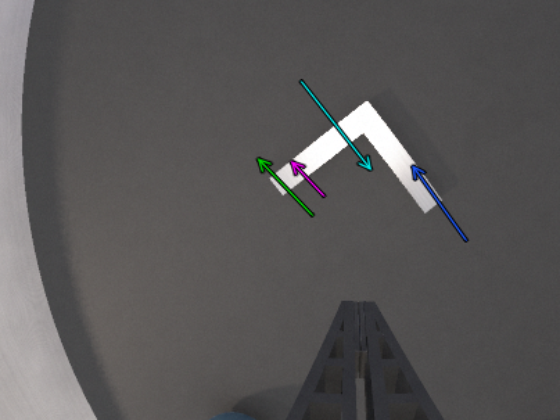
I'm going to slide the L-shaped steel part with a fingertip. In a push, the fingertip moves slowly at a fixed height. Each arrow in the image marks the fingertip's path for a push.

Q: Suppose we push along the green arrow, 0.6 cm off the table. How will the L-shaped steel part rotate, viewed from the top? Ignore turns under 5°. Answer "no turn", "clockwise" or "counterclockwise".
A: clockwise
